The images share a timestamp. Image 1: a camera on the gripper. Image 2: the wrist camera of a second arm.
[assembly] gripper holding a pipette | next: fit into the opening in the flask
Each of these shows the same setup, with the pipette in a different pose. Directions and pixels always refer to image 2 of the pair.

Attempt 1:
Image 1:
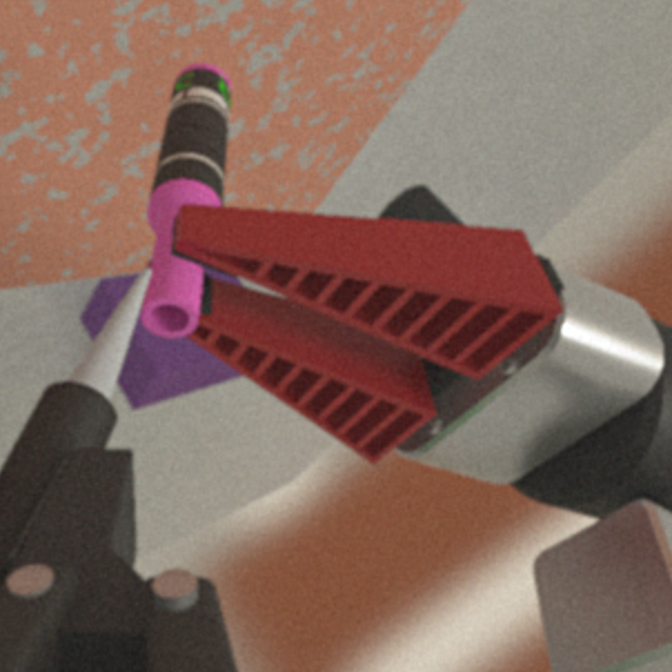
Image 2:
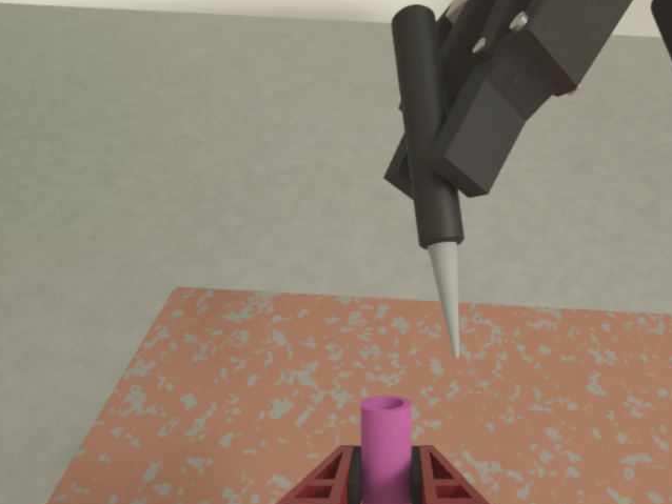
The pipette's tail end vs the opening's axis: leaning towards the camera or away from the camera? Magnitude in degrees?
Away, 10°

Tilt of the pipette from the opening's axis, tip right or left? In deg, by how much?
Right, 8°

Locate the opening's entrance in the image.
[386, 403]

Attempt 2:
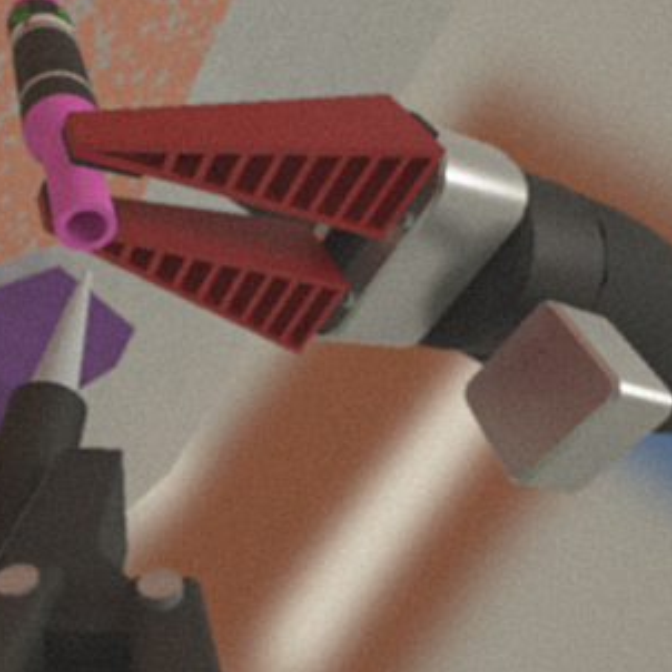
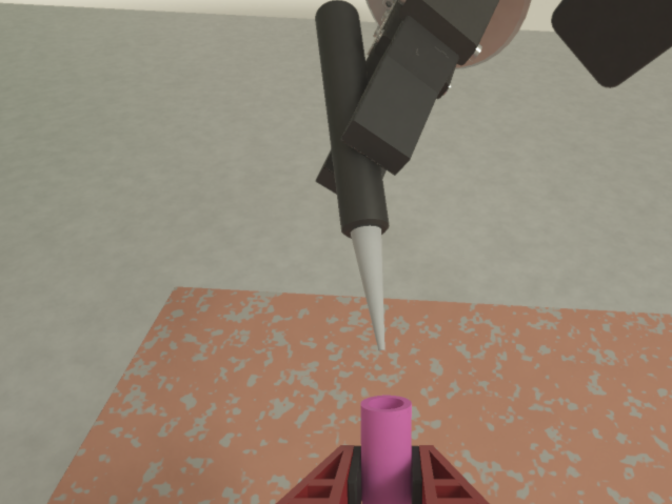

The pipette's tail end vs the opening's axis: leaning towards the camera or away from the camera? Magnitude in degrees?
Away, 18°

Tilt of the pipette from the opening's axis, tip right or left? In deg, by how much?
Right, 7°

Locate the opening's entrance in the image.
[386, 403]
